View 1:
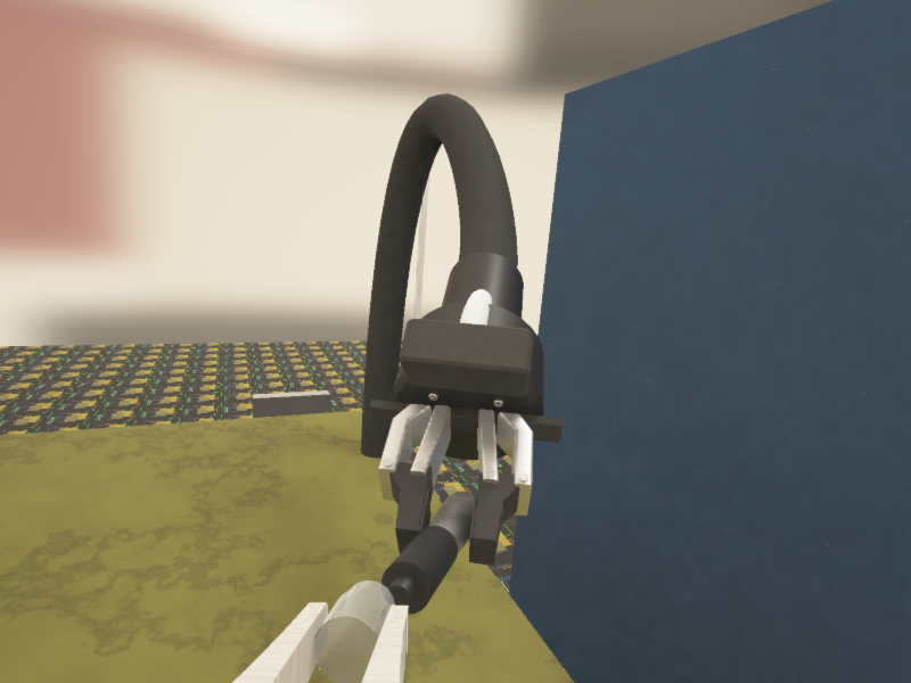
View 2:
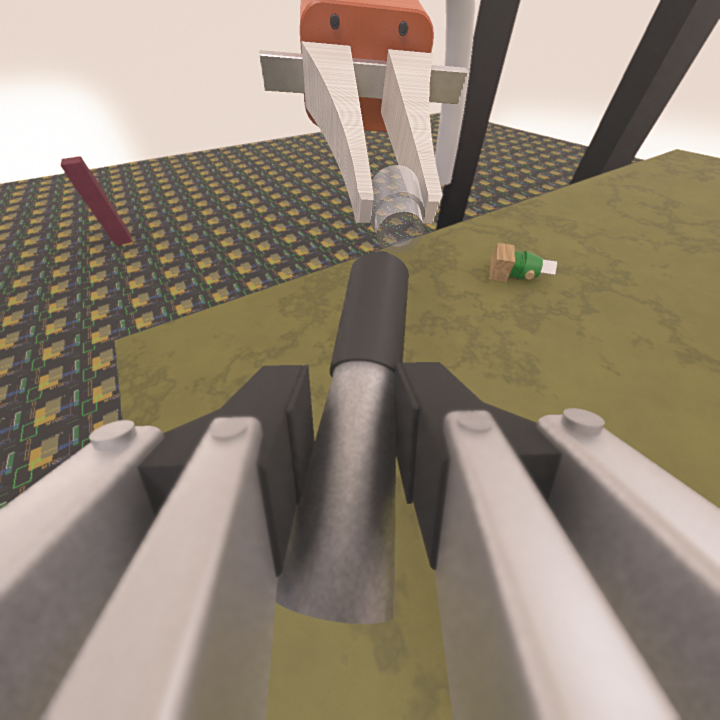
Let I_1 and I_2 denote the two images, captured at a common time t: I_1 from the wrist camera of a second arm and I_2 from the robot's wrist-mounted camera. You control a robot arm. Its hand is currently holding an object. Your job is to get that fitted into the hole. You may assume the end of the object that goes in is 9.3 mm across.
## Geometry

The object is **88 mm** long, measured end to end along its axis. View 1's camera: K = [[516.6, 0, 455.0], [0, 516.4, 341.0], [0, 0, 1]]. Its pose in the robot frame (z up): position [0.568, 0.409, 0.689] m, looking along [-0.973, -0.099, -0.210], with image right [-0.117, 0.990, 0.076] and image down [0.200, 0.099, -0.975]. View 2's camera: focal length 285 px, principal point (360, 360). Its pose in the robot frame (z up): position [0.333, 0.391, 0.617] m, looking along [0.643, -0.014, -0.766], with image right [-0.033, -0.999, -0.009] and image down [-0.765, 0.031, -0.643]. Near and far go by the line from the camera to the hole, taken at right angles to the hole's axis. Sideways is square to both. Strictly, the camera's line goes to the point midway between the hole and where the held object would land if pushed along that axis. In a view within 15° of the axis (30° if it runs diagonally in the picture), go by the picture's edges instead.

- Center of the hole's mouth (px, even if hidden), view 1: (370, 605)
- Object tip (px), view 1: (398, 597)
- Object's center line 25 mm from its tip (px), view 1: (422, 565)
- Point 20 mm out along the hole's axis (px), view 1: (384, 577)
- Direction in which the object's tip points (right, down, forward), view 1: [-0.27, 0.01, -0.96]
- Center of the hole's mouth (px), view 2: (400, 233)
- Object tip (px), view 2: (381, 261)
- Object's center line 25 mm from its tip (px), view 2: (372, 321)
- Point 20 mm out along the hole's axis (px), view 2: (406, 276)
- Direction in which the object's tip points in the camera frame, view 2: [0.13, -0.86, 0.49]
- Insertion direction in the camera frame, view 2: [-0.03, -0.88, 0.48]
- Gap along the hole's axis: 11.0 mm
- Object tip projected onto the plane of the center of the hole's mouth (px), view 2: (379, 238)
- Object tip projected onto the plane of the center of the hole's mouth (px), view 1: (391, 614)
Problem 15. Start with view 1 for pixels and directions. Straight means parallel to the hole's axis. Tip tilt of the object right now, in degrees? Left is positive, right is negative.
+9°
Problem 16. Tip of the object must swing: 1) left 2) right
2
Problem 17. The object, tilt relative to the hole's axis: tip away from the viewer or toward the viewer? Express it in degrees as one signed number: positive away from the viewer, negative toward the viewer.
5
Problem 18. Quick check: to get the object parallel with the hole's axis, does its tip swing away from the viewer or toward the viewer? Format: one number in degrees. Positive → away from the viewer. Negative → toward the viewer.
-5
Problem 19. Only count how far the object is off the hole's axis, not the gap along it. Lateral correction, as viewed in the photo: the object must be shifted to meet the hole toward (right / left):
Left
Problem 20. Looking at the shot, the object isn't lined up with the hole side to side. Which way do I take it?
Left
